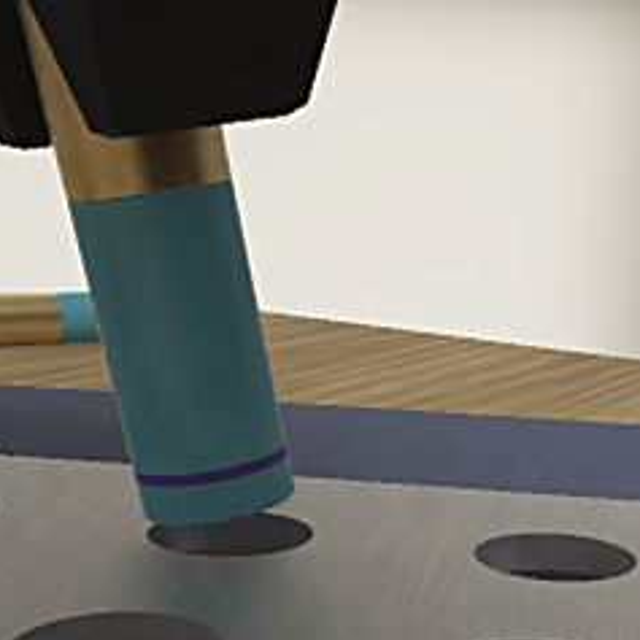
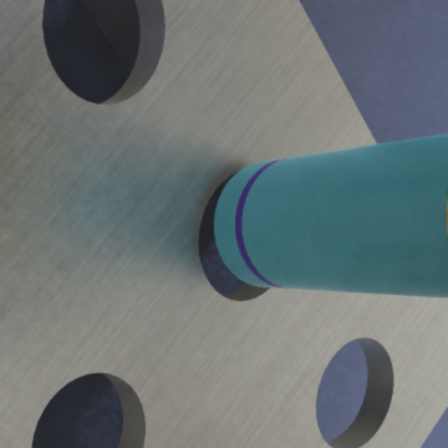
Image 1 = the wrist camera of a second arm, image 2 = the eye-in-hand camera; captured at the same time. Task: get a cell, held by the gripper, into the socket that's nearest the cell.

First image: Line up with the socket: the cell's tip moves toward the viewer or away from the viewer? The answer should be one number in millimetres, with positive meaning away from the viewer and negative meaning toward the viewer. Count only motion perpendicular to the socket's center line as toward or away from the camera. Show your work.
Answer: The first image: leading end at (221, 504), socket at (231, 532)
The second image: leading end at (264, 224), socket at (248, 235)
Let g be the gap along the axis, d the offset away from the first image's camera, and s the offset to the right in the first image
s ≈ -0.9 mm
In the first image it looks 2.6 mm out along the axis: 0.96 g + 0.28 d = 2.6
In the second image it looks -1.4 mm across the axis (down is positive): -0.92 d + 0.4 s = -1.4
Solving: g = 2.4 mm, d = 1.1 mm
So: -1.1
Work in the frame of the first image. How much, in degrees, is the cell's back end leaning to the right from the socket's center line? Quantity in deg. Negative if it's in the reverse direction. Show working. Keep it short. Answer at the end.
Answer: Leading end at (221, 504)
30 mm back along its center line: (147, 174)
If it were straight, that would be at (212, 172)
The difference has a component of 65.3 px to the left
At about 11.9 px/mm, that's 65.3 / 11.9 = 5.5 mm
Its back end leans asin(5.5 / 30) = 11° that way, so its leading end points to the right
So: -11
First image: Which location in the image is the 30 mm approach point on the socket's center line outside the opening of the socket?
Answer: (223, 202)
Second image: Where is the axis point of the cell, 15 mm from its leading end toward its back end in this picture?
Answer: (372, 219)
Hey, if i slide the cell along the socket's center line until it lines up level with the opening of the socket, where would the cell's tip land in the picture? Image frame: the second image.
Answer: (247, 223)
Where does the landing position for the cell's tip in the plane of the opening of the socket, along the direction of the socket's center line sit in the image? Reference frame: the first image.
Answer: (222, 529)
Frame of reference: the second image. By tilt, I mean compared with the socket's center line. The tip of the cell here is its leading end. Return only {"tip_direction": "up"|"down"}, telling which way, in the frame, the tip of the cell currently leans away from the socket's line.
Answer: {"tip_direction": "down"}
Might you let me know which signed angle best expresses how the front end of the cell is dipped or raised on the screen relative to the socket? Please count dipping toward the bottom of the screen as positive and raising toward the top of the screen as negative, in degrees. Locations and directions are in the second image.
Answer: +5°
